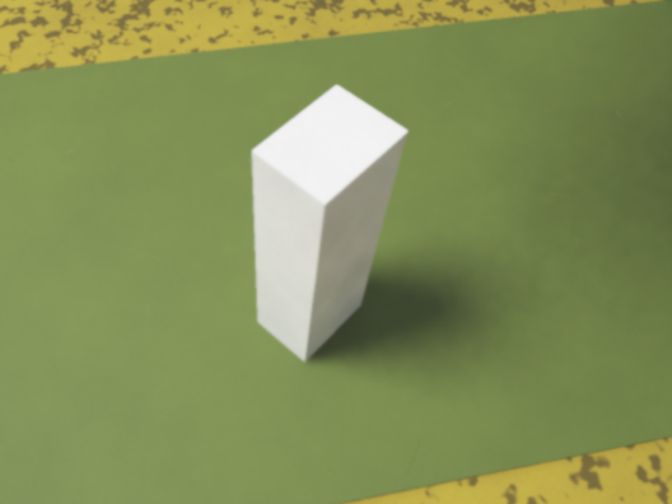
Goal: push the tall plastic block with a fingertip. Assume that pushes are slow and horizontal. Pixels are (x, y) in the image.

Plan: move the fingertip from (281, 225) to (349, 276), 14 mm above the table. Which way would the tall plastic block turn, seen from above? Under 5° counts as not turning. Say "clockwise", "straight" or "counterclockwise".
clockwise
